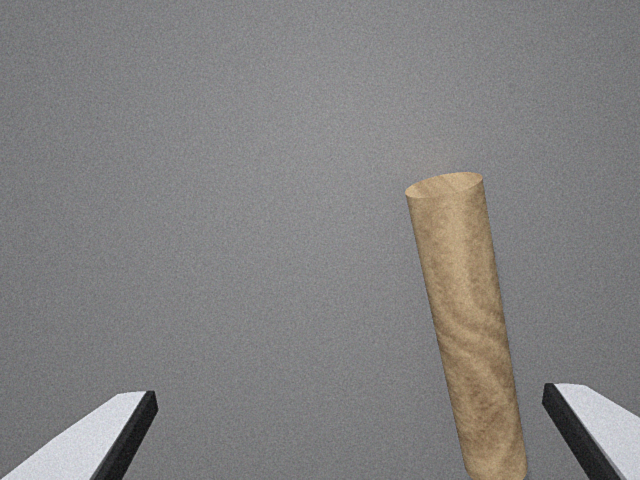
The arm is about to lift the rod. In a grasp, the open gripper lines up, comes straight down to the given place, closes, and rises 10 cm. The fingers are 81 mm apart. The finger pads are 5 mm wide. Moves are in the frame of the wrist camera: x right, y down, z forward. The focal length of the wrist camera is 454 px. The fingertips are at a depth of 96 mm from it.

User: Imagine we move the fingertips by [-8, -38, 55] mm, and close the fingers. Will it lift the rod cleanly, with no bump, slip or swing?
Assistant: No
